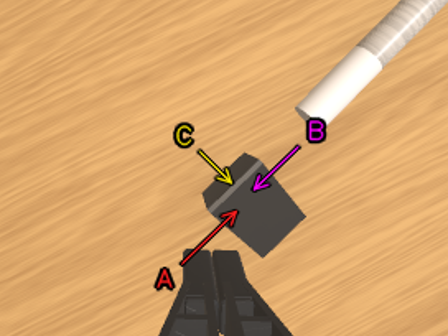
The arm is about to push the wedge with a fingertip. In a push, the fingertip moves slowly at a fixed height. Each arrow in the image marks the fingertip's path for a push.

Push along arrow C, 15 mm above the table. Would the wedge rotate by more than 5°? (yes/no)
no
